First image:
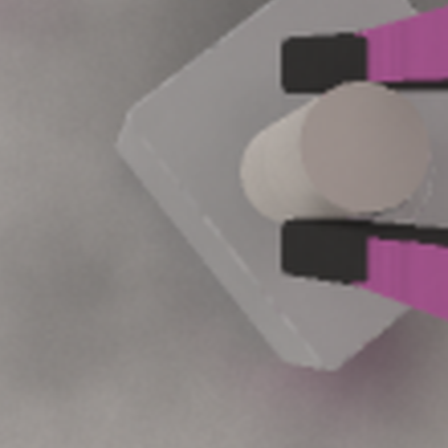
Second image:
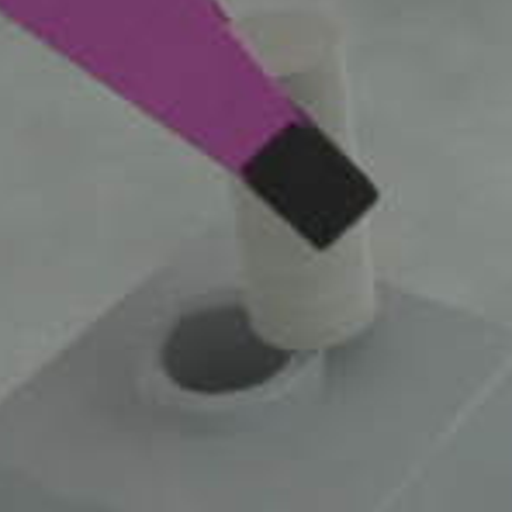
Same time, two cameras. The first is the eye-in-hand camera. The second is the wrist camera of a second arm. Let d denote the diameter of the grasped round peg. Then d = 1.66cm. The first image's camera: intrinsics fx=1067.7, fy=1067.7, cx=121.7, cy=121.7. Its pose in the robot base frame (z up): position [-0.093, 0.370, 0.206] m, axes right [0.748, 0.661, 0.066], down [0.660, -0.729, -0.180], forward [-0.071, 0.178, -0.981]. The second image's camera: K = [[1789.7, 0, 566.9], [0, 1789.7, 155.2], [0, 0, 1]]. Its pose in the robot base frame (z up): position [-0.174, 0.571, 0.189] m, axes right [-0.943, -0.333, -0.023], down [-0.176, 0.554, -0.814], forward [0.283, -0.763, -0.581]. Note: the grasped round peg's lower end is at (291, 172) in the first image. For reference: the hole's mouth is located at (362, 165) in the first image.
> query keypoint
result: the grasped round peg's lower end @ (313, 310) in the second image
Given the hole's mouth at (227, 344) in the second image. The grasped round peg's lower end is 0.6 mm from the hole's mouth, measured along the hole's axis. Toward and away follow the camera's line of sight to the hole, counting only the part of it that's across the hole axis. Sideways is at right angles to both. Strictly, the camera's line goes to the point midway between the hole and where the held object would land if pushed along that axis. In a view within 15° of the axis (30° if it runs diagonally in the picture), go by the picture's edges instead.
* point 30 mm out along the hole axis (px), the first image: (424, 134)
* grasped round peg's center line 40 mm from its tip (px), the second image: (271, 45)
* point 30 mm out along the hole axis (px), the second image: (193, 156)
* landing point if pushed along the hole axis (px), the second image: (313, 313)
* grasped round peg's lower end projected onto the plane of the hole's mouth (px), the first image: (290, 173)
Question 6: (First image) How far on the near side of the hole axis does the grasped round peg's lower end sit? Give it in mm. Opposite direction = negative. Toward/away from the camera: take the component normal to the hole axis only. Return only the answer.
11.2
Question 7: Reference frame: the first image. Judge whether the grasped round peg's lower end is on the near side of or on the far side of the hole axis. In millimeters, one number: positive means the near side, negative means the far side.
11.2
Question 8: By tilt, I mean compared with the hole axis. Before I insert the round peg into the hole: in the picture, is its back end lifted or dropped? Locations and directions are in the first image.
Dropped
